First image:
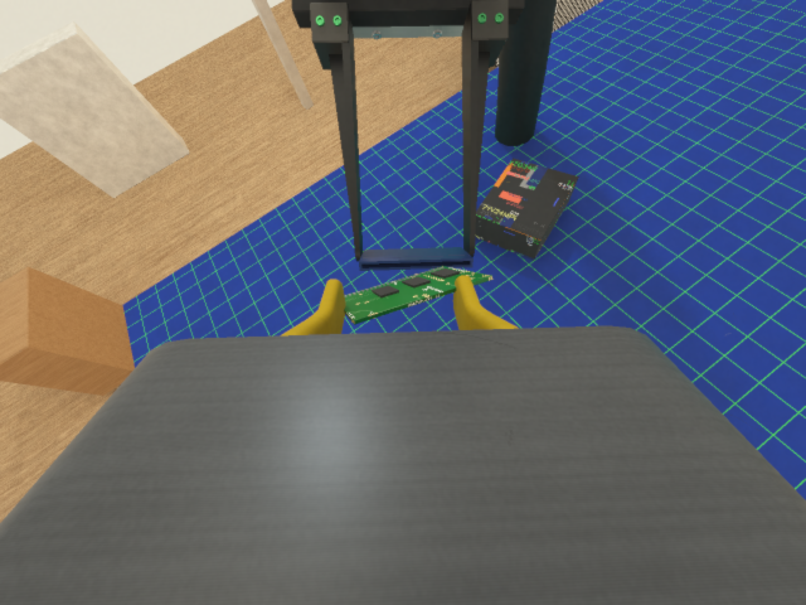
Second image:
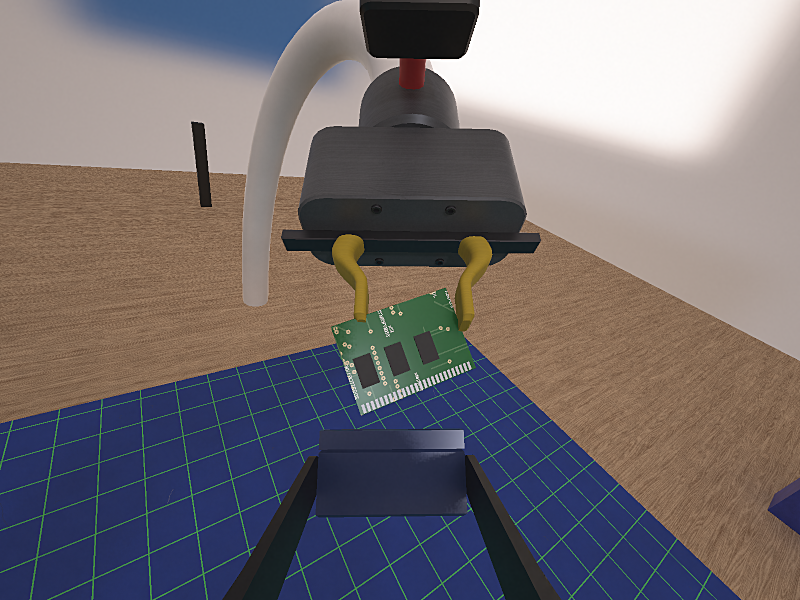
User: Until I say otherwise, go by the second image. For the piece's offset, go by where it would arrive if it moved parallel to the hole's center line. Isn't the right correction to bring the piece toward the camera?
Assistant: Yes
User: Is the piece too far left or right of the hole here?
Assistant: right
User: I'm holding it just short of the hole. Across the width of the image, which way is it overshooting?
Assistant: To the right.
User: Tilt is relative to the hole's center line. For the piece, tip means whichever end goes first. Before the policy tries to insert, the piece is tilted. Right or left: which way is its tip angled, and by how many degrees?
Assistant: Right, 19 degrees
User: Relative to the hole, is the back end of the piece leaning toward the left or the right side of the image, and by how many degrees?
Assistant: Toward the left side, 19 degrees
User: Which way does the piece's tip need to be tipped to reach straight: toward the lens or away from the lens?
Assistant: Toward the lens, by 9°.
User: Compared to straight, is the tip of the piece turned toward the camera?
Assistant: No
